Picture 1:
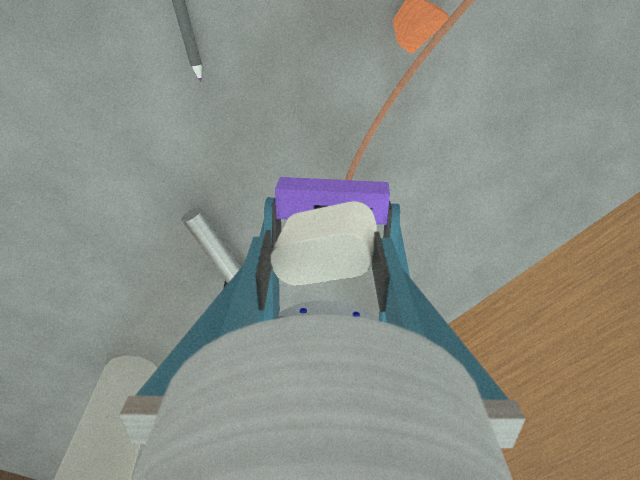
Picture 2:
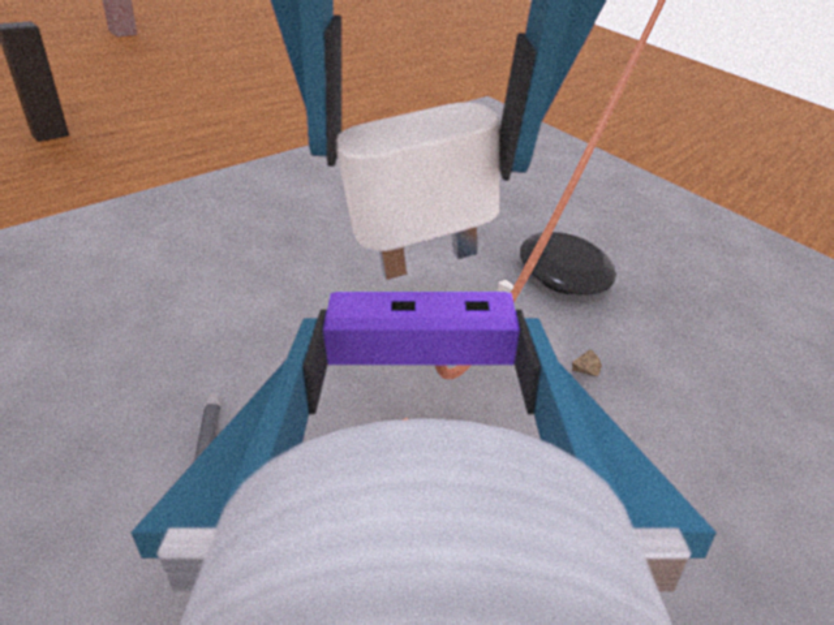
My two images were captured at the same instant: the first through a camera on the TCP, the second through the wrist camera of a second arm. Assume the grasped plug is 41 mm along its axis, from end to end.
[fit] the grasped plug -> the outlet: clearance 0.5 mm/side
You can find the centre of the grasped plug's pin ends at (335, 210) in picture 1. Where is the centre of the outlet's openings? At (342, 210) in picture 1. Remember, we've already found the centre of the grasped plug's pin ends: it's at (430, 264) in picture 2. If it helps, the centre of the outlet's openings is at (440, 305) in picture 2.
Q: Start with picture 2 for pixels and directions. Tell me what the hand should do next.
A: Swing the grasped plug's tail end 6° to the right, pivoting on its leading end. Turn it 19° clockwise, as seen from its tail end. Move the grasped plug 3.2 mm to the right and 5.6 mm nearer to the camera. Then guide it straight in.
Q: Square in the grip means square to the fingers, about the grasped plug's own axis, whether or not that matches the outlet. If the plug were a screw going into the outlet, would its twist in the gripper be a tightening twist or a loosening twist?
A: It would be a loosening twist of 19 degrees.
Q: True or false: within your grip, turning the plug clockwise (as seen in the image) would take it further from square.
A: False
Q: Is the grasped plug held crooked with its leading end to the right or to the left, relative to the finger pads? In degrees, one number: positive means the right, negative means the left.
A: 11
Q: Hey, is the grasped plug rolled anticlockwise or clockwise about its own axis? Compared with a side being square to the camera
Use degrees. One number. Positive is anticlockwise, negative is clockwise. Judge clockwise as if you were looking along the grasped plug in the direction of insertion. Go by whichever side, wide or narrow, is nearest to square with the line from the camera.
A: 17
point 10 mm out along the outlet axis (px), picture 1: (341, 220)
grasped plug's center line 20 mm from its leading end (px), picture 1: (328, 232)
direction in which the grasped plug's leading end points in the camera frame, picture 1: [0.19, -0.53, 0.82]
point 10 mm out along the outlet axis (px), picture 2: (441, 278)
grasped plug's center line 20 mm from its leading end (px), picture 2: (424, 204)
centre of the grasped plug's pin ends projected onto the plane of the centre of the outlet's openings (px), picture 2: (430, 293)
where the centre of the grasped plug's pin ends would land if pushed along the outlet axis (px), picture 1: (337, 200)
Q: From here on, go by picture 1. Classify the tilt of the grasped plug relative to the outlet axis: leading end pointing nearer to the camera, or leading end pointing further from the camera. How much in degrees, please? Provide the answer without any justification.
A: 1° nearer
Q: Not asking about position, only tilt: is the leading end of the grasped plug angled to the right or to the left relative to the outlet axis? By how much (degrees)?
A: 5° right
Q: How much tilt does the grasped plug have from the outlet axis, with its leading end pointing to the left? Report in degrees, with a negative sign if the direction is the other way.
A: -5
